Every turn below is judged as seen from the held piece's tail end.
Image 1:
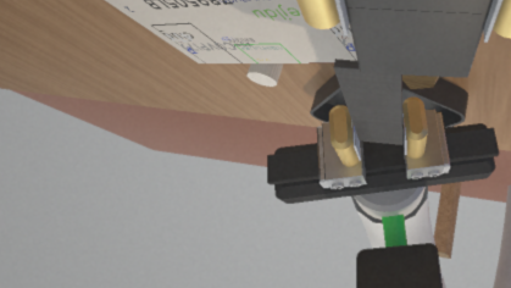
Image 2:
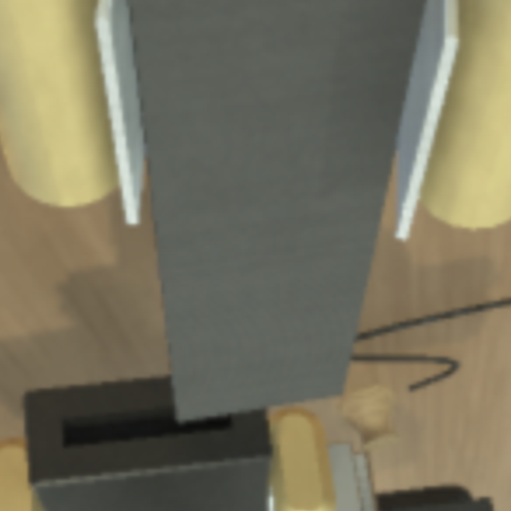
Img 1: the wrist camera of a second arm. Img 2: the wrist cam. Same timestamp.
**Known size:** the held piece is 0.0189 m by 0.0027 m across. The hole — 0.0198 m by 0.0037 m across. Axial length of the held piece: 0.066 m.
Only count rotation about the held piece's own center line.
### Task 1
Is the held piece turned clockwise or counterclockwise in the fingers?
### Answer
Counterclockwise

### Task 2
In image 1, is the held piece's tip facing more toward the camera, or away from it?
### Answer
Toward

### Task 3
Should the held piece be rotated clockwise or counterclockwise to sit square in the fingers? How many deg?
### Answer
13.0° clockwise
